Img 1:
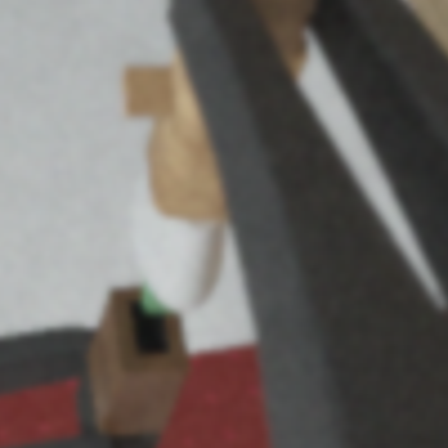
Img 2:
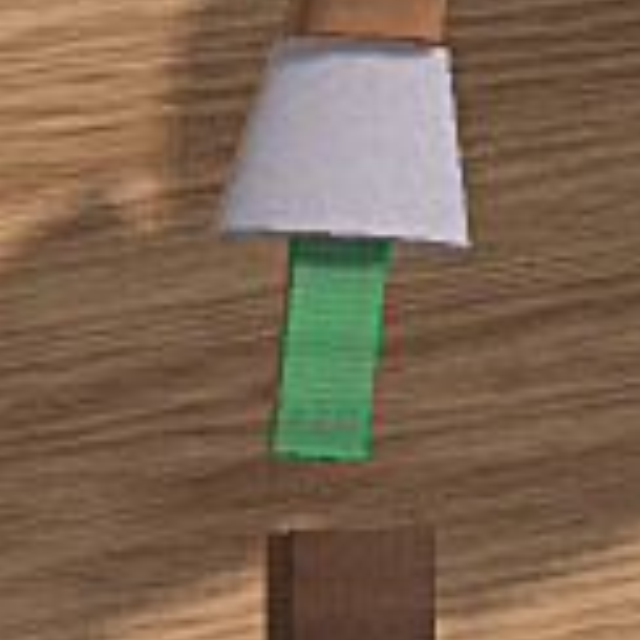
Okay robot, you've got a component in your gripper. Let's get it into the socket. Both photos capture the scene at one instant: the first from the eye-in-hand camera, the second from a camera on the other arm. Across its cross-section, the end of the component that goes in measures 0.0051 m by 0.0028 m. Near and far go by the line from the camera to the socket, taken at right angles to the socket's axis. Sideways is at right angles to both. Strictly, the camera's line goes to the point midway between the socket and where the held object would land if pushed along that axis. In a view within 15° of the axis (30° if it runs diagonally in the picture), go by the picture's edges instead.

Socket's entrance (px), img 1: (149, 327)
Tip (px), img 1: (158, 285)
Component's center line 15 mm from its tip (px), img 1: (182, 216)
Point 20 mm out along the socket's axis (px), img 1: (190, 217)
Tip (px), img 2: (314, 456)
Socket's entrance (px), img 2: (348, 530)
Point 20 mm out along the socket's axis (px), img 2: (351, 182)
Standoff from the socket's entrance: 4.4 mm
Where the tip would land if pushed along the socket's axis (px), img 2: (314, 531)
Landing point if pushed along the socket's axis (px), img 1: (150, 307)
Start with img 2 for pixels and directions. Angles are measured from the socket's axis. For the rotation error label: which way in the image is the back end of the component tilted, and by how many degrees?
Right, 6°
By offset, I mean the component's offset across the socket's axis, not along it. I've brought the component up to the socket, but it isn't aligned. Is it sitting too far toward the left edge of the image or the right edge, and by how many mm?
The left edge, 2.0 mm
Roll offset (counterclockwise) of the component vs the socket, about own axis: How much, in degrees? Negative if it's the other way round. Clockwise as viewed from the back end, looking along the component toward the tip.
-3
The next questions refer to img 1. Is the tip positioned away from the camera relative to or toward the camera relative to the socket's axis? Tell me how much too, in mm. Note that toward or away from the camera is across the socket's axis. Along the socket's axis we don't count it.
1.9 mm away
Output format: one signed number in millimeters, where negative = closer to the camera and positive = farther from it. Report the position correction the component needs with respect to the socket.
-1.9
